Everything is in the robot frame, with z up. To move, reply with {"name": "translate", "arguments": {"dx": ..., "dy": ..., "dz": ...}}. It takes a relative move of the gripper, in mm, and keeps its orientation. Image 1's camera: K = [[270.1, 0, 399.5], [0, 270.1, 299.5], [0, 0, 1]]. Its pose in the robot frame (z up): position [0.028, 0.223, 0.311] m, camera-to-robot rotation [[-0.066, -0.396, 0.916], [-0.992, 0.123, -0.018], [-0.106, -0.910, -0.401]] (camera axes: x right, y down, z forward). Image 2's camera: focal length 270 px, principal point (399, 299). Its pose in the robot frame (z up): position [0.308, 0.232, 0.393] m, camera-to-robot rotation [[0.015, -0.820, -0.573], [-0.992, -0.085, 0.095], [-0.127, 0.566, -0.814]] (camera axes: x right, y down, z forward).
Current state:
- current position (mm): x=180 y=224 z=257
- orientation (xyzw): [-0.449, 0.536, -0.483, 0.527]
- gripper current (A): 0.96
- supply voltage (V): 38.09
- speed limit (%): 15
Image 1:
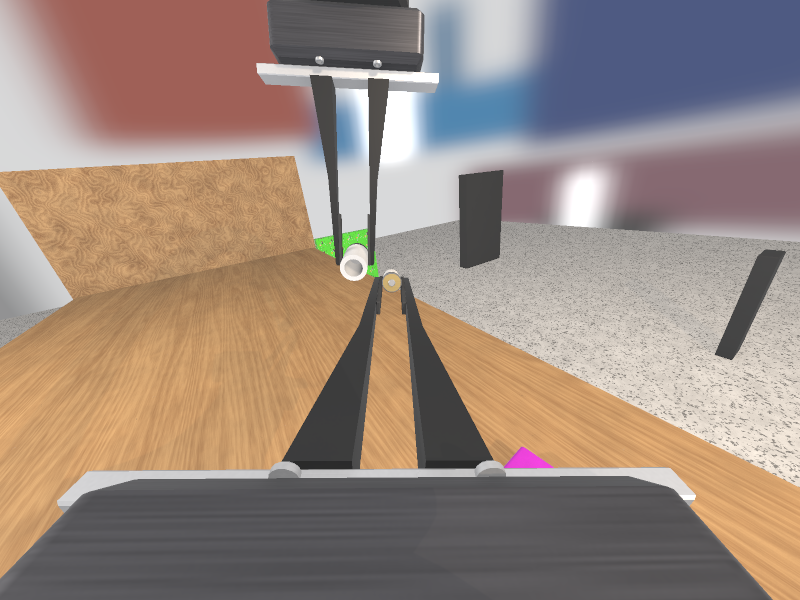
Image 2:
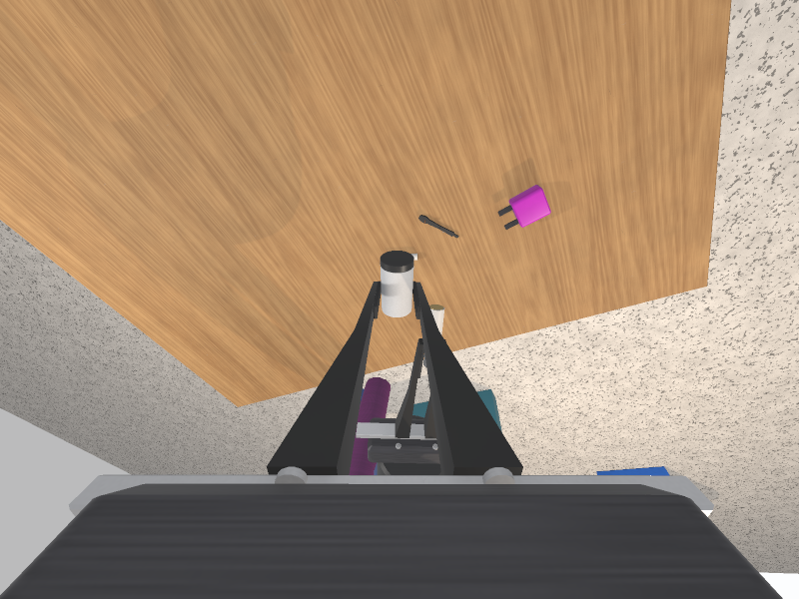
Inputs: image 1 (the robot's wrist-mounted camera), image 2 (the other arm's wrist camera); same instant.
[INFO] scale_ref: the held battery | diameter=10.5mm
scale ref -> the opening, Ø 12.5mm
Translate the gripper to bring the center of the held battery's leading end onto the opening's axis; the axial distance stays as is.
{"name": "translate", "arguments": {"dx": 0, "dy": 25, "dz": 8}}
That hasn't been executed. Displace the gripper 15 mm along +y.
{"name": "translate", "arguments": {"dx": 0, "dy": 15, "dz": 0}}
